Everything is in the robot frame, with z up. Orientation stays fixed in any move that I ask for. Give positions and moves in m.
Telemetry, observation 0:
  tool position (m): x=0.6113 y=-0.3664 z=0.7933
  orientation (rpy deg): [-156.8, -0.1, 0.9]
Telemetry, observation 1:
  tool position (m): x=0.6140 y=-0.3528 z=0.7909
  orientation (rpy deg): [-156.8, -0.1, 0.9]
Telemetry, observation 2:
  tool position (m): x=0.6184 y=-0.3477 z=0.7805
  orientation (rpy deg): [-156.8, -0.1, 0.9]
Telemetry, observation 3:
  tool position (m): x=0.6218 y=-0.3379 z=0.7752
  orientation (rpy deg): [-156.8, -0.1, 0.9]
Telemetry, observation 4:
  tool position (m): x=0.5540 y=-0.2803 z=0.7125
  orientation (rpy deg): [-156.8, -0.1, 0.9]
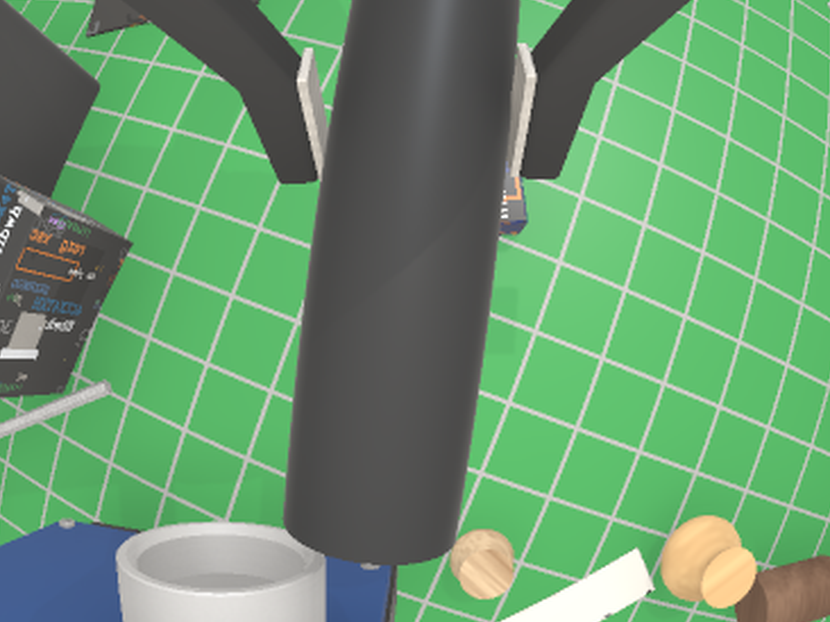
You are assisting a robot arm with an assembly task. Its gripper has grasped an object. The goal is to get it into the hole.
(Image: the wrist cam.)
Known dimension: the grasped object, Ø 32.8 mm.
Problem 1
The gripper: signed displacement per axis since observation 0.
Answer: x=-0.0573 y=0.0861 z=-0.0808
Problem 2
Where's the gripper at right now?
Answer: x=0.5540 y=-0.2803 z=0.7125
